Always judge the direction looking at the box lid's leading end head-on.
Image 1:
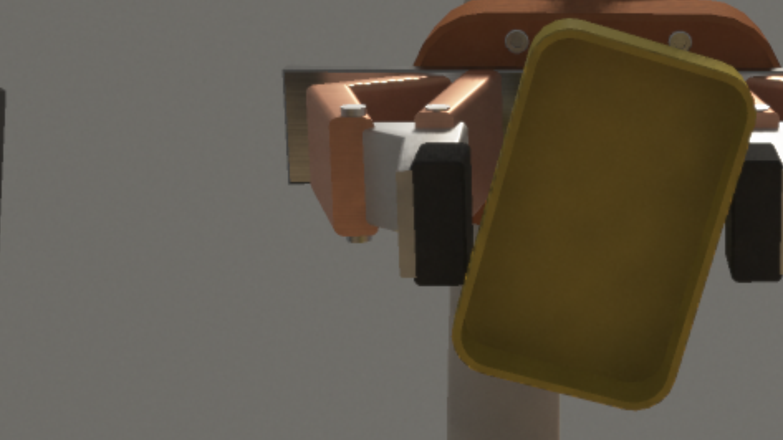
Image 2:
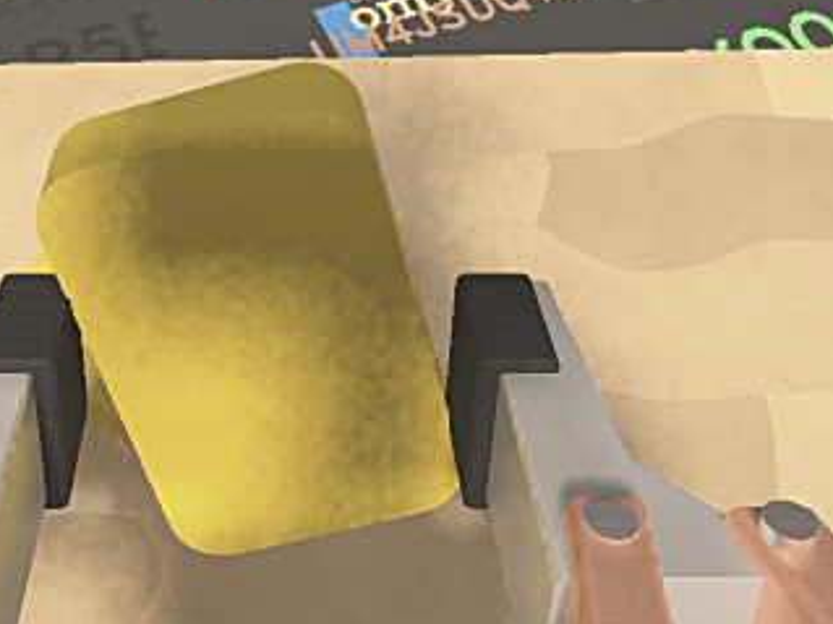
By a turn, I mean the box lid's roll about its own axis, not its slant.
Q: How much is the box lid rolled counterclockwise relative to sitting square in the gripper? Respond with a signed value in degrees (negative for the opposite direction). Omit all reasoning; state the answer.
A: -16
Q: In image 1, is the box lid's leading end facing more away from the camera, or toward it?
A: Toward
